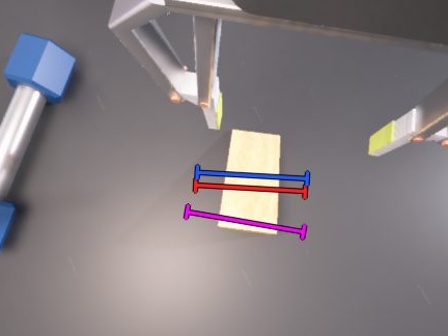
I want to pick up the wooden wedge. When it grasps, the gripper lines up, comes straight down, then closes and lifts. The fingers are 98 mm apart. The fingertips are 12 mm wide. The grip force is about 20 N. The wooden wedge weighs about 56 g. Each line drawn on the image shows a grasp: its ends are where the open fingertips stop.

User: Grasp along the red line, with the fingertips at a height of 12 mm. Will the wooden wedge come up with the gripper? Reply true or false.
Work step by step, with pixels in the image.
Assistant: Open fingertips: (195, 185) and (305, 191)
Way in: clear.
The fingers overlap it by 17 mm from their tips.
Width at the pads: 46 mm
Once gripped, the pads press on it about 5° from head-on.
Weight: about 56 g
Center of mass: (249, 192), 5 mm horizontally from the middle of where it's gripped
The pads can hold that.
Answer: true
